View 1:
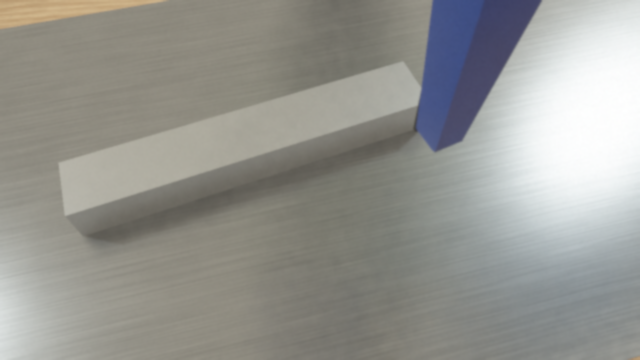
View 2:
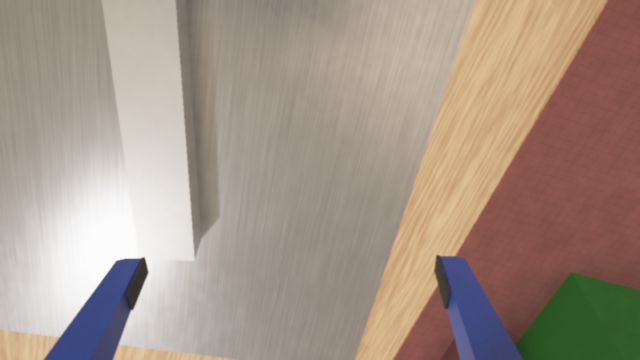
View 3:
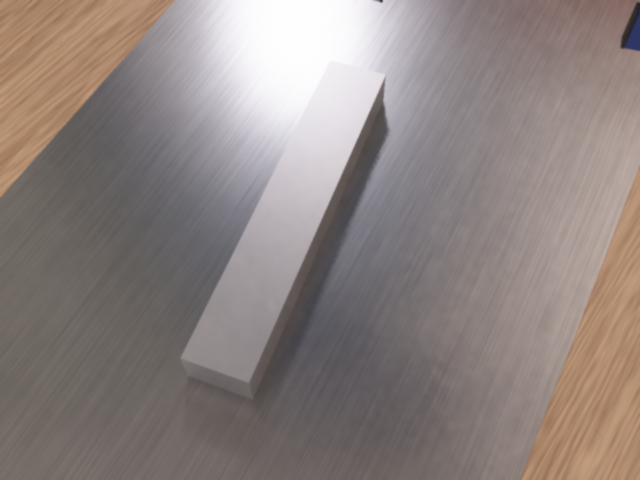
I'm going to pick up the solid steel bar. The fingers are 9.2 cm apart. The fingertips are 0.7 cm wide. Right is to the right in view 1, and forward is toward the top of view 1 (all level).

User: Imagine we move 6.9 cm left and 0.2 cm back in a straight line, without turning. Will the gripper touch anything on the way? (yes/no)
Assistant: no
